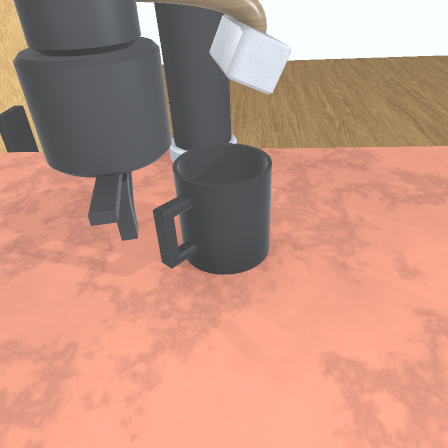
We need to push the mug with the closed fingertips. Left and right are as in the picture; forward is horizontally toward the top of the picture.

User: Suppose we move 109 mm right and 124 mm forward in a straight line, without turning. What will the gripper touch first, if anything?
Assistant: The mug
